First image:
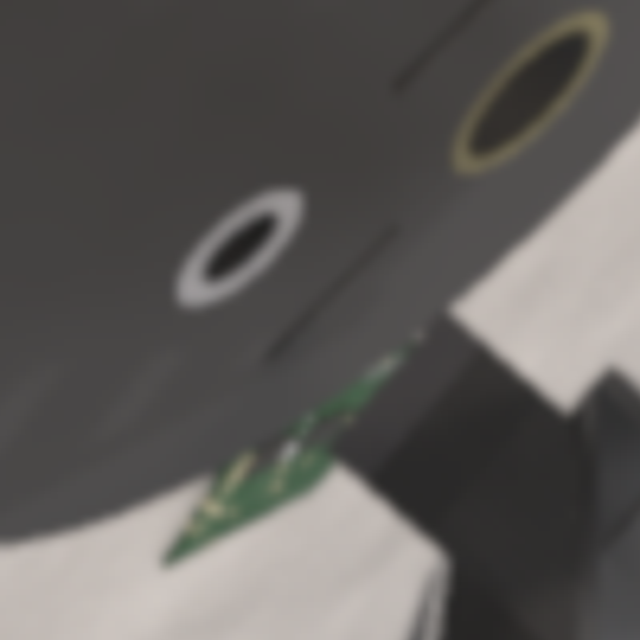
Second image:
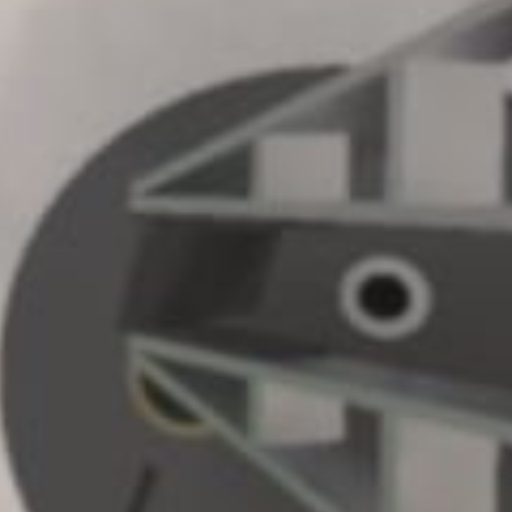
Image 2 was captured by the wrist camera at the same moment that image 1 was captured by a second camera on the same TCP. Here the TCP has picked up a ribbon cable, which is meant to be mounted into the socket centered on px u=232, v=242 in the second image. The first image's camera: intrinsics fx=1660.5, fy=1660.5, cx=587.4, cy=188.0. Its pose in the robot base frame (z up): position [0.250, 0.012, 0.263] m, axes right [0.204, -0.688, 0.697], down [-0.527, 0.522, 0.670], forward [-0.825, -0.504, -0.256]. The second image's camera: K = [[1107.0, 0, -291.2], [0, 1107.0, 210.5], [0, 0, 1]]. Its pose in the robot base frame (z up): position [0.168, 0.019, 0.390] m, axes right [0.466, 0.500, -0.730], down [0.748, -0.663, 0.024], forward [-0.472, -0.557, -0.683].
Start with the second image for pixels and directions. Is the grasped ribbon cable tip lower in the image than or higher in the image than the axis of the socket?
lower

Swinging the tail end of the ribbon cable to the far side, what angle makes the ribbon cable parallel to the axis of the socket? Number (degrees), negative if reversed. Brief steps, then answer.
If it were straight, the ribbon cable would be seen about 21° from end-on
It's seen about 31° from end-on
Its tail end leans 31 - 21 = 10° to the far side, so its tip points to the near side
Answer: -10

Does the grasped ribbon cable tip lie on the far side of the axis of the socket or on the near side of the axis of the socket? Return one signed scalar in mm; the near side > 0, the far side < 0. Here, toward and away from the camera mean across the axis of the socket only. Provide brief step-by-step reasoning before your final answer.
The second image: tip at (267, 265), socket at (232, 242)
The first image: tip at (384, 378), socket at (333, 293)
Let g be the gap along the axis, d the offset away from the second image's camera, and s the offset downward in the second image
s ≈ 4.0 mm
In the second image it looks -3.9 mm out along the axis: 0.37 g + 0.93 d - 0.03 s = -3.9
In the first image it looks 7.3 mm out along the axis: 0.95 g + 0.26 d - 0.18 s = 7.3
Solving: g = 10.7 mm, d = -8.3 mm
Answer: 8.3

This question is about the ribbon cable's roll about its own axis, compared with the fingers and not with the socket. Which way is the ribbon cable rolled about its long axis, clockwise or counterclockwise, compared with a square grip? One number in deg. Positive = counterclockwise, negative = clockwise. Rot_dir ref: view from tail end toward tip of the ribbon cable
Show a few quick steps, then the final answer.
Across its tip, its midline runs from (253, 312) to (282, 217)
Square in the fingers, that would run from (267, 315) to (267, 215)
So it's rolled about 17° clockwise
Answer: -17

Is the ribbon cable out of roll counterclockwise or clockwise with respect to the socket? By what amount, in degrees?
1° counterclockwise
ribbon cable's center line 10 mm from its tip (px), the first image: (486, 466)
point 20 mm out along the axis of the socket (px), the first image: (500, 468)
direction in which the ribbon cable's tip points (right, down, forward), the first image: [-0.76, -0.64, 0.08]
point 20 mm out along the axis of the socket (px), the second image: (173, 248)
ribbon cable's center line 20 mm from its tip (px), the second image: (178, 275)
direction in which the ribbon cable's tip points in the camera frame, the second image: [0.84, -0.03, 0.54]
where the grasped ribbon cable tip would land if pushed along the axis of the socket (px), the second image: (296, 261)
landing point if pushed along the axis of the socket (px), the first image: (291, 280)

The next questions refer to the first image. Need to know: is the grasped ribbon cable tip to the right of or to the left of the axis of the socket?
left

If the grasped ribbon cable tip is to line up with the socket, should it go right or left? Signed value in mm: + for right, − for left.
1.6

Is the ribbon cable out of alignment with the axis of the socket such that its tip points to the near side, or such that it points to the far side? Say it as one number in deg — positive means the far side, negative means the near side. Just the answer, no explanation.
-9

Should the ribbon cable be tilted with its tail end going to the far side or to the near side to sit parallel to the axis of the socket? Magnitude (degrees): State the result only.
9° to the near side
